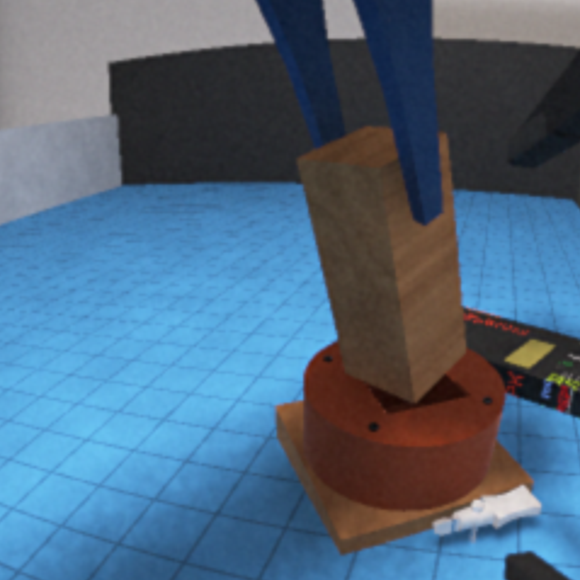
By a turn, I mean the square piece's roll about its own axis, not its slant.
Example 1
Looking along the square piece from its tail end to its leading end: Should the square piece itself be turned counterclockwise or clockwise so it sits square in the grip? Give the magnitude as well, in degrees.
clockwise, 8°
